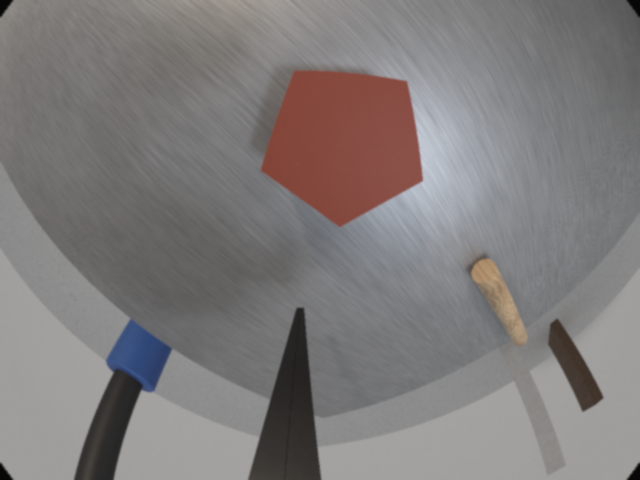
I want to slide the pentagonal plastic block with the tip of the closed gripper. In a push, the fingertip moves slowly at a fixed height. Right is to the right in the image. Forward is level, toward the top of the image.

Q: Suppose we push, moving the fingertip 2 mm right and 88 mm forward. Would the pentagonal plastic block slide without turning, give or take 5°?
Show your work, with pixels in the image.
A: The push goes from (300, 309) to (296, 140).
In the image, it goes mostly up.
The center of mass is at (343, 141).
The push's line passes left of the center of mass.
Pushing up, left of the center of mass, turns it clockwise.
Answer: No
